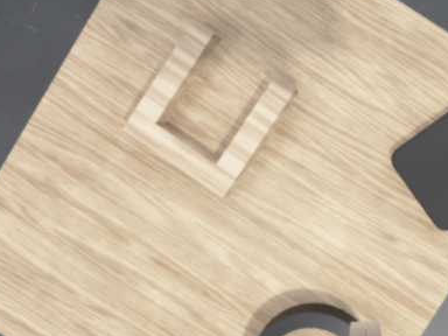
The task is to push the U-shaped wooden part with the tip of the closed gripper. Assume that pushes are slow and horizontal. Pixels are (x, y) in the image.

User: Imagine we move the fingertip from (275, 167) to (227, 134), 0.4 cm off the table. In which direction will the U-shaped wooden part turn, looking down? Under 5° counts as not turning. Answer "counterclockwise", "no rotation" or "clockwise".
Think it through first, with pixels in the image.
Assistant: In the image, it goes mostly left.
The center of mass is at (205, 120).
The push's line passes through the center of mass.
Pushing left, through the center of mass, slides it with almost no turn.
Answer: no rotation
